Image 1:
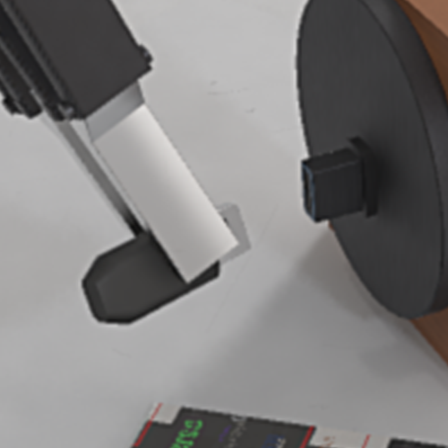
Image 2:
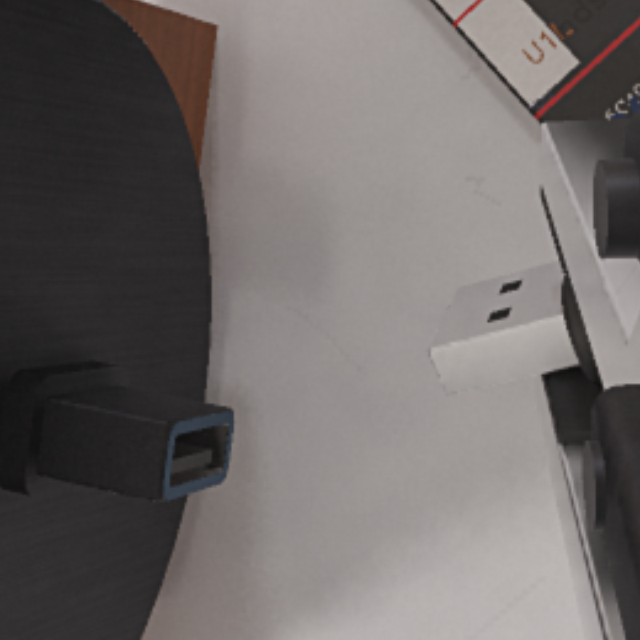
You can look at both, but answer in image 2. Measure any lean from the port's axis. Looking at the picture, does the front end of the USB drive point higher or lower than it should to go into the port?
lower

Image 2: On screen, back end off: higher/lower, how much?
Higher, 22°

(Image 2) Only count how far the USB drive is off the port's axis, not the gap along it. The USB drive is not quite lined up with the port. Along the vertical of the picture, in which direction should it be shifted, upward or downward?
Downward

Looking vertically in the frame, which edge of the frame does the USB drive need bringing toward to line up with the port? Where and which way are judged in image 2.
The bottom edge

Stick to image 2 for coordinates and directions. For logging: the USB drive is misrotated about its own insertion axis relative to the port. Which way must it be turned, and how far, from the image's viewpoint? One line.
clockwise 25 degrees

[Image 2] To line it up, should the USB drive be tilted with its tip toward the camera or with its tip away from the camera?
Tilt it 8° with its tip toward the camera.

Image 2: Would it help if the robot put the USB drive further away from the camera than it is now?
Yes

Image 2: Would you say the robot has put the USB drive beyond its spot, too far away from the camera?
No
